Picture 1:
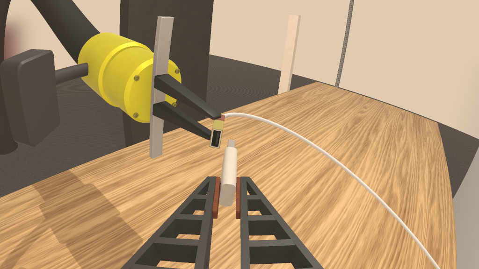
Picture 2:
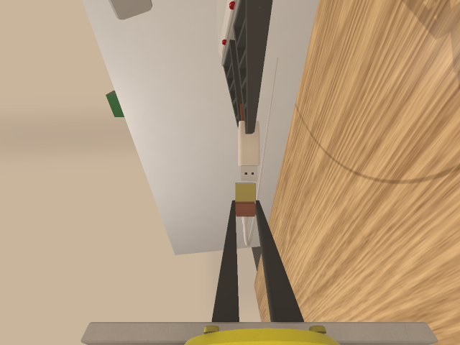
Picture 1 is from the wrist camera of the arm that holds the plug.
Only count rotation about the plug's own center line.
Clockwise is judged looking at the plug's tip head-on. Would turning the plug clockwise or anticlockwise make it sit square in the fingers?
clockwise

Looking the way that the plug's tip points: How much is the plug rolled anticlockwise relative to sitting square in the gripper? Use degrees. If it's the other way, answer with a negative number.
-10
